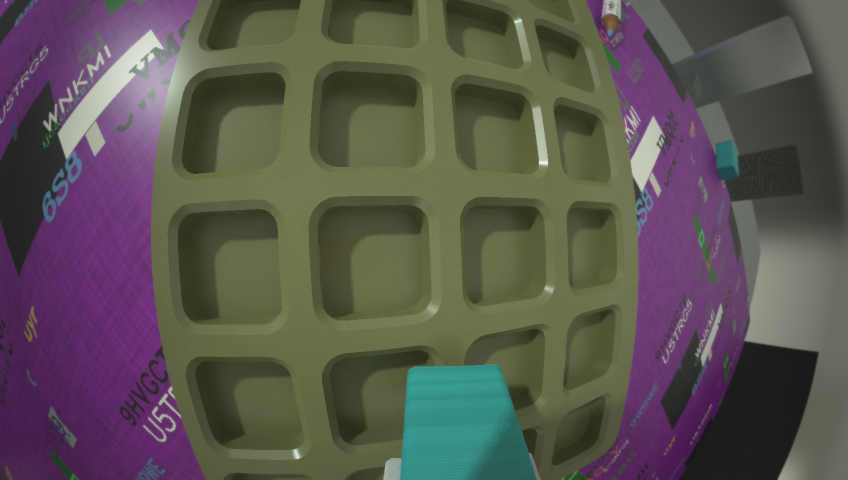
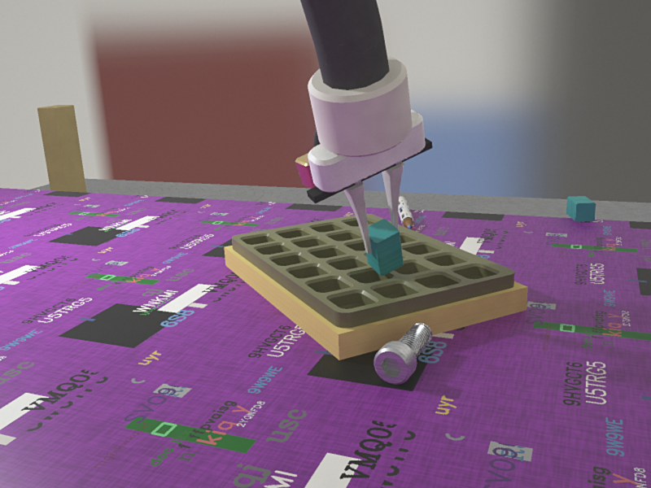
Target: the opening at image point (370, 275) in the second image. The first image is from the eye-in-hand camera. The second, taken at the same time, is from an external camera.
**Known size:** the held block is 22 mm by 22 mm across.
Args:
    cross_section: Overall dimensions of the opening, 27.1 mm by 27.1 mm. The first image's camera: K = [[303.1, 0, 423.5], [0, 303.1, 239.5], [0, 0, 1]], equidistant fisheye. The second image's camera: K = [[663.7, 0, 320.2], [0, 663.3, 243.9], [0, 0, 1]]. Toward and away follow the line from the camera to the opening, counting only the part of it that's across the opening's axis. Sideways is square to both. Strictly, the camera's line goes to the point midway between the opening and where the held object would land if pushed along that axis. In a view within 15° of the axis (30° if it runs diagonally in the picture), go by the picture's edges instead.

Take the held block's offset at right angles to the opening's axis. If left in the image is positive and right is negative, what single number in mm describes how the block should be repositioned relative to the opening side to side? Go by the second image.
+12.2 mm

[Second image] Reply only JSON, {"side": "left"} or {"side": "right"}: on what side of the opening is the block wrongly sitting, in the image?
{"side": "right"}

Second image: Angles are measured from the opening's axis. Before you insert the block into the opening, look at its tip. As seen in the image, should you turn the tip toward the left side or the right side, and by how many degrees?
The left side, 6 degrees

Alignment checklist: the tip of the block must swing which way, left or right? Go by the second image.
left

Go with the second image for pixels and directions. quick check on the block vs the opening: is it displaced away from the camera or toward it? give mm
away from the camera, 9.7 mm

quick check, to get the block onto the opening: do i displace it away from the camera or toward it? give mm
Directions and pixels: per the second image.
toward the camera, 9.7 mm

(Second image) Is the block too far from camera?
Yes

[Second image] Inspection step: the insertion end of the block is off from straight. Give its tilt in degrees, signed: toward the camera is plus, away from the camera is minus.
-23°
